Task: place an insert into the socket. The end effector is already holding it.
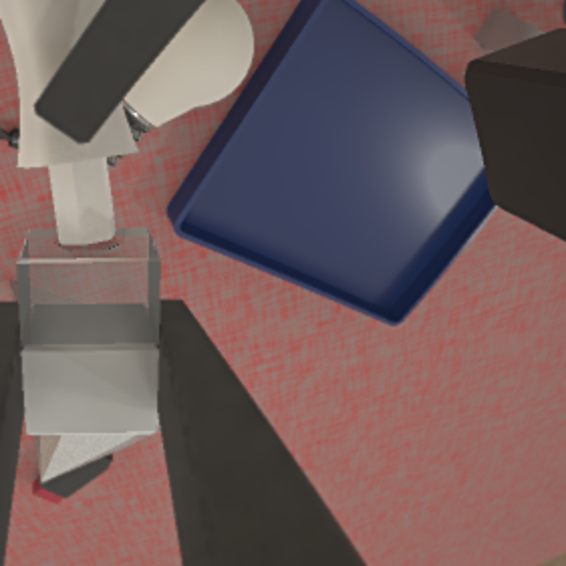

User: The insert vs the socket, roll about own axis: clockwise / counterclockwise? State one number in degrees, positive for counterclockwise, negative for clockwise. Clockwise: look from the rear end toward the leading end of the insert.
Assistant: 21
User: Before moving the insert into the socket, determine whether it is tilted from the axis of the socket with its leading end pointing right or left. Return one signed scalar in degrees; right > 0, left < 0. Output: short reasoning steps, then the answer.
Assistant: Leading end at (88, 239)
20 mm back along its center line: (66, 77)
If it were straight, that would be at (85, 75)
The difference has a component of 19.5 px left
At about 8.42 px/mm, that's 19.5 / 8.42 = 2.3 mm
Its rear end leans asin(2.3 / 20) = 7° that way, so its leading end points right
Answer: 7
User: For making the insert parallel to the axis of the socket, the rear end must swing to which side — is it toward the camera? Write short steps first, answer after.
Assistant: If it were straight, the insert would be seen about 75° from end-on
It's seen about 80° from end-on
Its rear end leans 80 - 75 = 5° away from the camera, so its leading end points toward the camera
Answer: yes
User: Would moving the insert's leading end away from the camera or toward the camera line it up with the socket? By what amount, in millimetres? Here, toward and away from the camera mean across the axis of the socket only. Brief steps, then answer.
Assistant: Leading end at (88, 239), socket at (88, 241)
Gap along the axis ≈ 0.9 mm
Pushed straight in, it lands at (88, 246)
Its miss has a component of 4.6 px toward the camera
Scale that way ≈ 2.07 px/mm
Offset = 4.6 / 2.07 = 2.2 mm
Answer: away, 2.2 mm
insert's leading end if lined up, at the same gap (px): (88, 234)
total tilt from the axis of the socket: 8°
